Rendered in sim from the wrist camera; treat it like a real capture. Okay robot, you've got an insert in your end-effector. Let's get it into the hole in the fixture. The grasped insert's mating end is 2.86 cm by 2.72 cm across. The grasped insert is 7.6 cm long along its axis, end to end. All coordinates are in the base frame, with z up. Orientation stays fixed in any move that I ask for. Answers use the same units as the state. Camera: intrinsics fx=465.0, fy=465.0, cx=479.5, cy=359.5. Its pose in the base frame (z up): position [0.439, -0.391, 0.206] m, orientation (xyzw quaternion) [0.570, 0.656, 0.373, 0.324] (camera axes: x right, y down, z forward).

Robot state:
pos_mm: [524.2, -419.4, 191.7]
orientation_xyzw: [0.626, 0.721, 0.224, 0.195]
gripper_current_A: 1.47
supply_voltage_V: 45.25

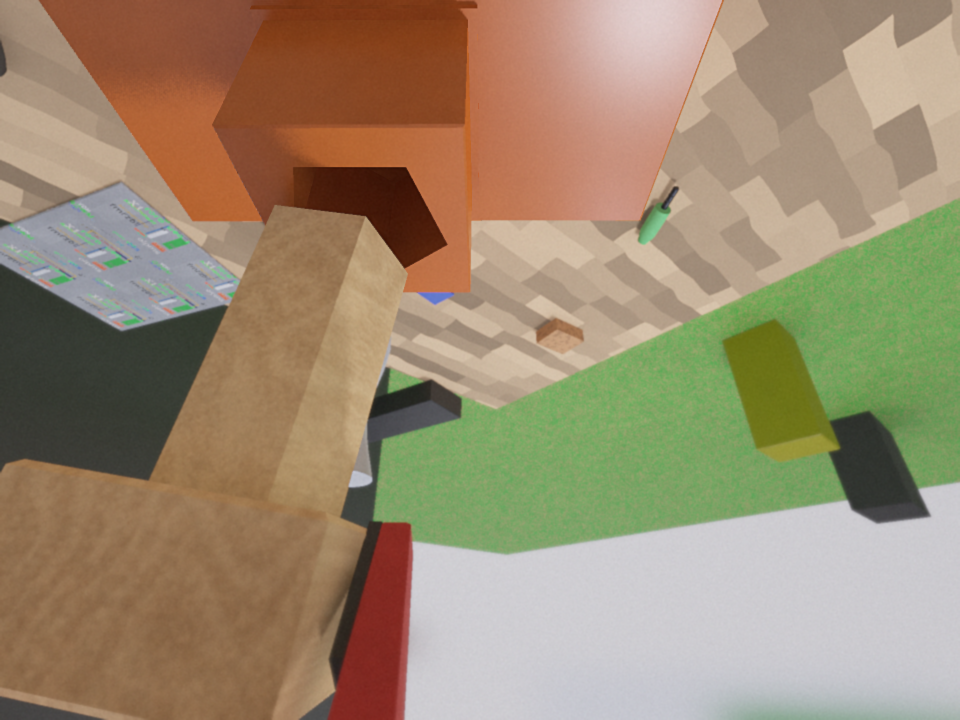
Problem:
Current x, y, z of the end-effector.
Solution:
[524.2, -419.4, 191.7]
